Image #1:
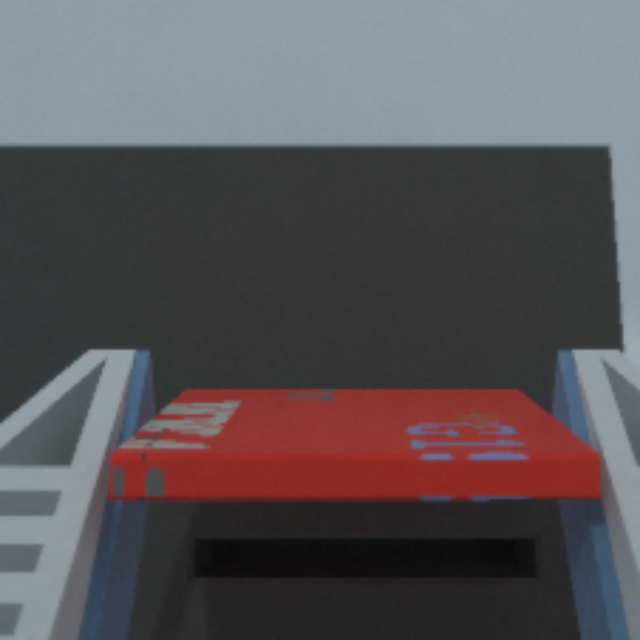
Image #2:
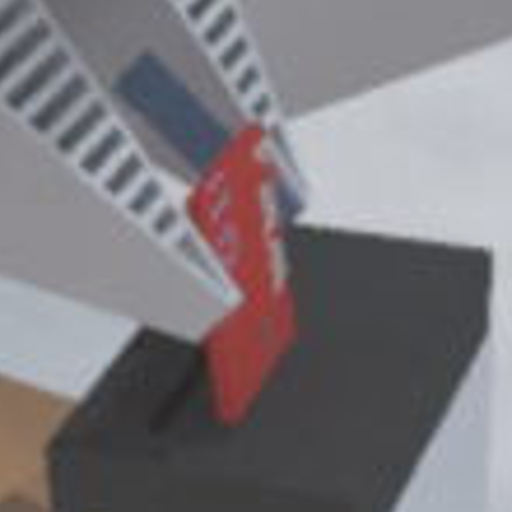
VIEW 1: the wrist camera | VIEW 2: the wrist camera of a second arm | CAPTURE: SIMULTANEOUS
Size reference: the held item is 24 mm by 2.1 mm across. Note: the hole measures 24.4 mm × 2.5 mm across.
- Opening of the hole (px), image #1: (364, 558)
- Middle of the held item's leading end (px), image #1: (352, 404)
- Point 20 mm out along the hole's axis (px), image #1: (367, 591)
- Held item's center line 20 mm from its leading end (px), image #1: (354, 443)
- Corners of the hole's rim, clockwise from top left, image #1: (194, 539), (535, 539), (537, 578), (192, 578)
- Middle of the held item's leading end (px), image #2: (259, 377)
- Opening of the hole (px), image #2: (185, 384)
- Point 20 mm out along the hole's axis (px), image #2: (179, 253)
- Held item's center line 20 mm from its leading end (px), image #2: (237, 244)
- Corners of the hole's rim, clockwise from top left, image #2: (208, 339), (225, 342), (161, 431), (143, 428)
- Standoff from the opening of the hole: 2.4 mm
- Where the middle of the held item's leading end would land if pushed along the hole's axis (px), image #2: (259, 392)
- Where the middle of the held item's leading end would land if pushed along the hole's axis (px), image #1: (352, 405)

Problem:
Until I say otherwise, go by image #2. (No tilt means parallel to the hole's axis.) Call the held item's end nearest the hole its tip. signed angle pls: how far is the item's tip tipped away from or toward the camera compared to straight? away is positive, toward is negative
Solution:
-2°

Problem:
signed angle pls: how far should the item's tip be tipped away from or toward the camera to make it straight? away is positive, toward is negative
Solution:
+2°

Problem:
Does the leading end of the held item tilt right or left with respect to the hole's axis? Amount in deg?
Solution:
7° right

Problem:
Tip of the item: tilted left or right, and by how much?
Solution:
Right by 7°

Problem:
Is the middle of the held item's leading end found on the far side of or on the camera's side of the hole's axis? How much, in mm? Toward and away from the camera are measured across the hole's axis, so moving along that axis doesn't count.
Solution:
3.0 mm to the camera's side

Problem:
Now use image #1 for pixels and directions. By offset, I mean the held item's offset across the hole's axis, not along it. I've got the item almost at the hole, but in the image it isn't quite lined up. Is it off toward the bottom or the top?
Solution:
top

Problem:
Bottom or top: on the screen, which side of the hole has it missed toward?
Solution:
top
